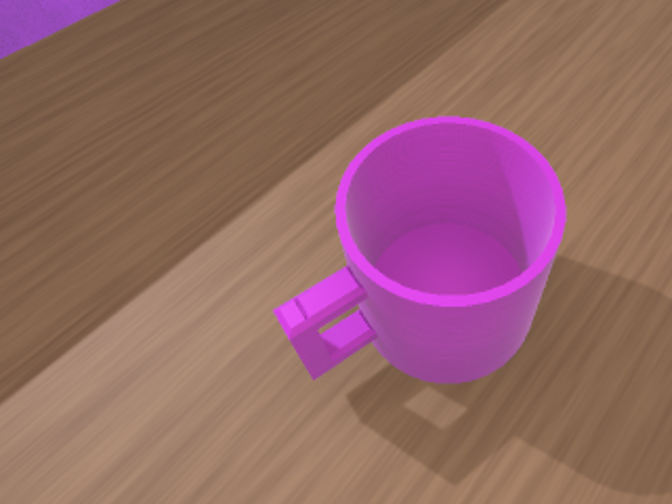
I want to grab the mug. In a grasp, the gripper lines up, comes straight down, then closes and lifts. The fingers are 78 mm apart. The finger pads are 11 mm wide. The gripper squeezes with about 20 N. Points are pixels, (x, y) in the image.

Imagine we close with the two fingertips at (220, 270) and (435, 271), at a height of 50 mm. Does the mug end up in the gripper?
Yes.
